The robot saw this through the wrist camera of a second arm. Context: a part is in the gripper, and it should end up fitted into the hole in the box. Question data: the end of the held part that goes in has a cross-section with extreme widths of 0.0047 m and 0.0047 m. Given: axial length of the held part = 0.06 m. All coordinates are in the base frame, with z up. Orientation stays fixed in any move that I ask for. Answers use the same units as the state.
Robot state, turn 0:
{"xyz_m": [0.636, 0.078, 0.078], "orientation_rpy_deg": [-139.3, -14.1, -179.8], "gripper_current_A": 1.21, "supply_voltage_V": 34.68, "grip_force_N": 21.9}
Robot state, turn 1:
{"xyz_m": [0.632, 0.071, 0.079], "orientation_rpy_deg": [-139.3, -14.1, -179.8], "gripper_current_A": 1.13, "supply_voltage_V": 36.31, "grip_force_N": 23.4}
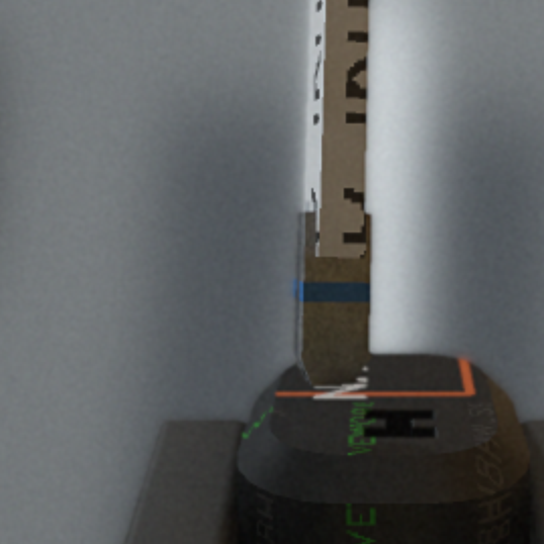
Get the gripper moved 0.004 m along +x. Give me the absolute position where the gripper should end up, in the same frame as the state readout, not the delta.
[0.636, 0.071, 0.079]

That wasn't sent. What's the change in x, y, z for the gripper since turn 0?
[-0.004, -0.007, 0.001]
